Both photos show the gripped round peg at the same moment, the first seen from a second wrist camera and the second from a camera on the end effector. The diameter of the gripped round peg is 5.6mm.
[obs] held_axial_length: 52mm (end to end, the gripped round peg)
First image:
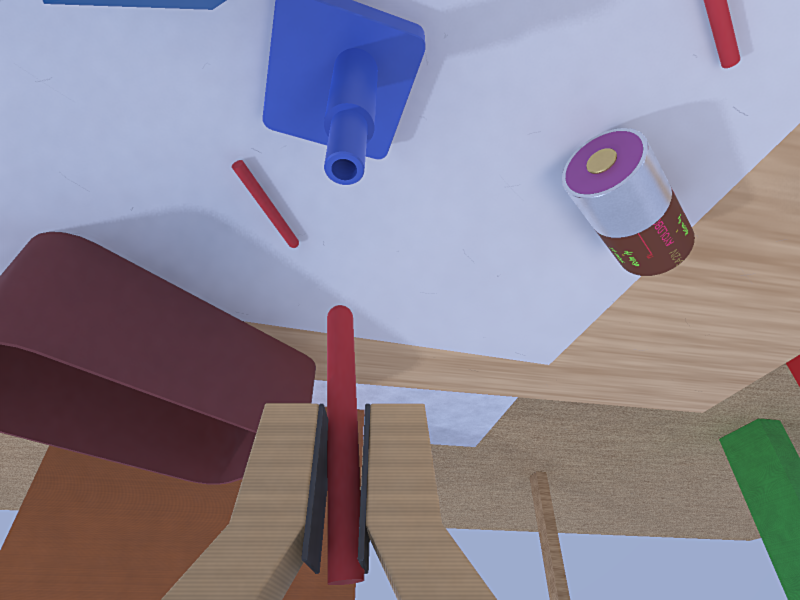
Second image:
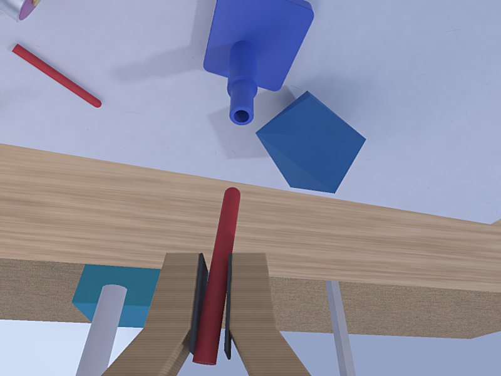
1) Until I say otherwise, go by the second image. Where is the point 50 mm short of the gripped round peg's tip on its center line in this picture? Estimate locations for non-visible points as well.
(205, 352)
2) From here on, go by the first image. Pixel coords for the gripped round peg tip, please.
(339, 307)
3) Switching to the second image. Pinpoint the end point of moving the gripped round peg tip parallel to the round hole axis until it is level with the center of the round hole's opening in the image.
(237, 109)
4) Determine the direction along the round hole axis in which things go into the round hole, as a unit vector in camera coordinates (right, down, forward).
[0.00, -0.79, 0.61]
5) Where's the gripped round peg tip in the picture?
(233, 188)
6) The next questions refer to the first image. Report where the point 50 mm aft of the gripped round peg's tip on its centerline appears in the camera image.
(345, 566)
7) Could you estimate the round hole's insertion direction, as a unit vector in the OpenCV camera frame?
[0.00, -0.79, 0.61]
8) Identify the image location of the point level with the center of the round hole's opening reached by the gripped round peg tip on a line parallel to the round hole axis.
(352, 181)
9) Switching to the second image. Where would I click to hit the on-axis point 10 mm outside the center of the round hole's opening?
(241, 131)
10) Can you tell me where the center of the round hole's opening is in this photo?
(241, 116)
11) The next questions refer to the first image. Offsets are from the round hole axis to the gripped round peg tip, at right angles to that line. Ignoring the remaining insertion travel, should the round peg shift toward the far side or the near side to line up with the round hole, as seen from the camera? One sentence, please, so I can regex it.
It should shift toward the near side.
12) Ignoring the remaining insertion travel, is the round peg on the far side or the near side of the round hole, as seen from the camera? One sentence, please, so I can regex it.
It is on the far side.
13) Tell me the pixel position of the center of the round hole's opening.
(344, 169)
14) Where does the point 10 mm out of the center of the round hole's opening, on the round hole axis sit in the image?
(341, 193)
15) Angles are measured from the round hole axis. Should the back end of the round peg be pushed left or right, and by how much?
Left, 5.5°
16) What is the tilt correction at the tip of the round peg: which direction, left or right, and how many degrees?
Right, 5.5°
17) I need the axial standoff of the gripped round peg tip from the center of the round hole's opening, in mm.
44 mm
